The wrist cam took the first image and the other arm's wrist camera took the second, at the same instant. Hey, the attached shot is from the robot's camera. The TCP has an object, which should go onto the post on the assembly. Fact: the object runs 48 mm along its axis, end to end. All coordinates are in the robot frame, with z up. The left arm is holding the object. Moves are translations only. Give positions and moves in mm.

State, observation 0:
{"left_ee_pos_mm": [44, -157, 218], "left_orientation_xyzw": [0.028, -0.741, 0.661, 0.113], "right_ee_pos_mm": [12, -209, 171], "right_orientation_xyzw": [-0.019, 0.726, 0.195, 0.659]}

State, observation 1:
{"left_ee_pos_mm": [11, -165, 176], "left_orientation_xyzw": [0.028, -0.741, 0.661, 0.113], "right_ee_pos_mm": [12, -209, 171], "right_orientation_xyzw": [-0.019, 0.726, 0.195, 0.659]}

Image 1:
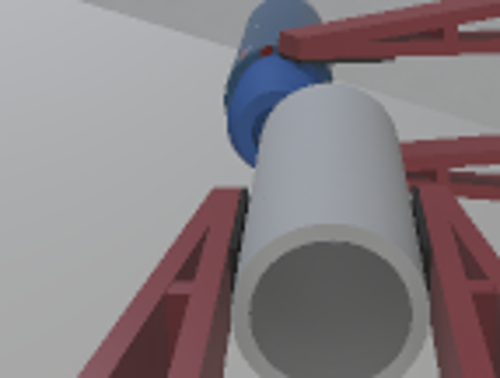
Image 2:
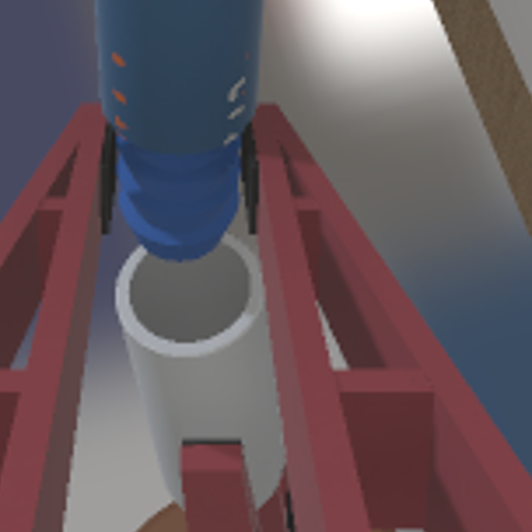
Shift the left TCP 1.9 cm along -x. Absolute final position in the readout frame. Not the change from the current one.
[-8, -165, 176]

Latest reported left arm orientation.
[0.028, -0.741, 0.661, 0.113]
